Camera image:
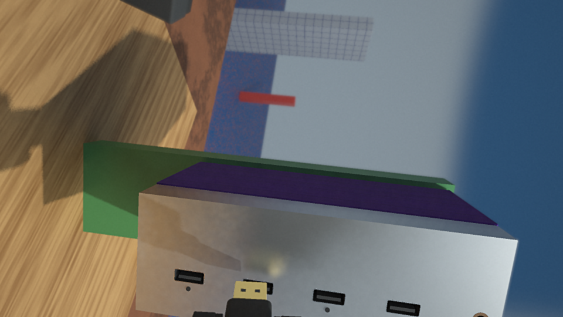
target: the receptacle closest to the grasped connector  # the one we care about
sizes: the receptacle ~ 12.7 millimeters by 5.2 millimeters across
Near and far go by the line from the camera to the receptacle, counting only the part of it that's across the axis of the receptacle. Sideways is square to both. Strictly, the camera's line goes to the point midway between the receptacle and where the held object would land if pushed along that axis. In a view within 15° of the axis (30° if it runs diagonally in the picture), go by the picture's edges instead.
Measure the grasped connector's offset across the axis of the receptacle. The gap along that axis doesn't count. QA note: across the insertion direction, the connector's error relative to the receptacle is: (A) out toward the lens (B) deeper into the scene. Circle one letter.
A
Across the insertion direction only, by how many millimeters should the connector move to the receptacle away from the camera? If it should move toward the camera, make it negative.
+3.3 mm
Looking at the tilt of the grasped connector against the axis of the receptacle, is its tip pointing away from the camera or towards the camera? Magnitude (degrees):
Towards, 3.1°
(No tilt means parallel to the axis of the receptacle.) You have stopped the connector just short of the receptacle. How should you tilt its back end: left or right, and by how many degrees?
Left, 10.5°
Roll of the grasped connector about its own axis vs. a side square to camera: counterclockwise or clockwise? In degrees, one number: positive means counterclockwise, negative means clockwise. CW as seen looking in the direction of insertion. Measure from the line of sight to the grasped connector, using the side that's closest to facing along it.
0.0
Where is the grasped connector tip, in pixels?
(250, 286)
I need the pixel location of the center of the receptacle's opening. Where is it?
(257, 286)
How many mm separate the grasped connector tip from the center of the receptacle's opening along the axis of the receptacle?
7.4 mm
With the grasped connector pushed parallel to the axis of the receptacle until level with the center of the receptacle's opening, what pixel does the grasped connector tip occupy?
(254, 277)
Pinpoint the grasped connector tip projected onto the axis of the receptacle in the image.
(254, 296)
